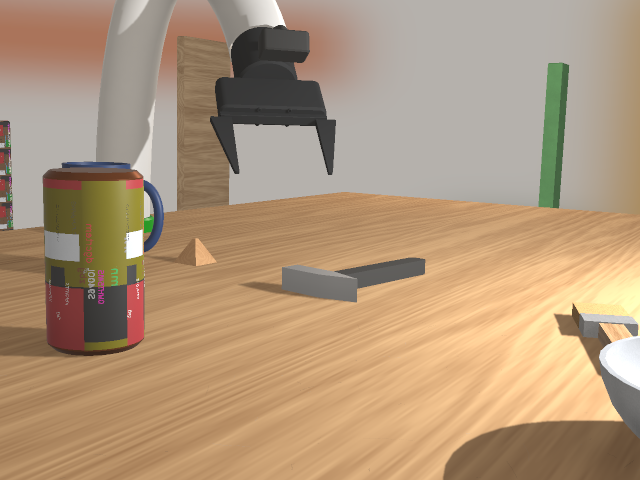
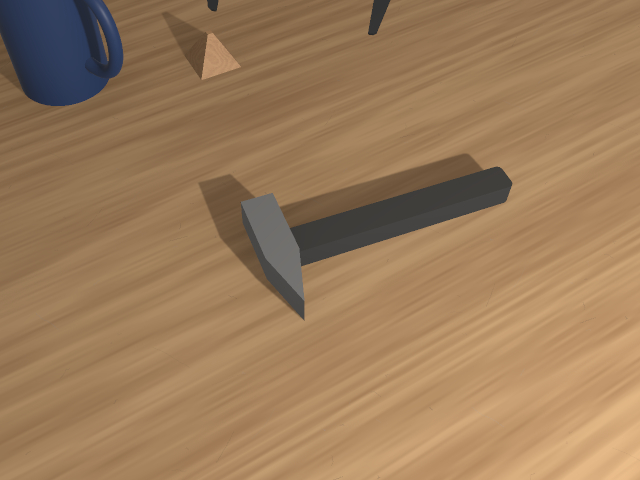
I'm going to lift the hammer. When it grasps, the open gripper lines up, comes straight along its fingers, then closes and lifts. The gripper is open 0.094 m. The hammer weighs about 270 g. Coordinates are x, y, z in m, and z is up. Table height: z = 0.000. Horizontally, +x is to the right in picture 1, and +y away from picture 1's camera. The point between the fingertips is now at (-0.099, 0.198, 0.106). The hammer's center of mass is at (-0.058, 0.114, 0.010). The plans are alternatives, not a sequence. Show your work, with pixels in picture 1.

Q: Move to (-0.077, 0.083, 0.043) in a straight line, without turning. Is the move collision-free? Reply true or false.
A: Path of the gripper's tip: (284, 173) to (302, 251)
Height above the table: 0.106 m to 0.043 m
Nothing is in the way.
Answer: true

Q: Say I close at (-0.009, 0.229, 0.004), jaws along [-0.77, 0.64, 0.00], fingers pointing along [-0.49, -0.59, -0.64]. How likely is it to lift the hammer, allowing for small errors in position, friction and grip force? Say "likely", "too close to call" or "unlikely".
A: Open fingertips: (333, 262) and (402, 273)
Their height above the table: 0.004 m
Way in: a finger hits the hammer at (411, 260).
Answer: unlikely
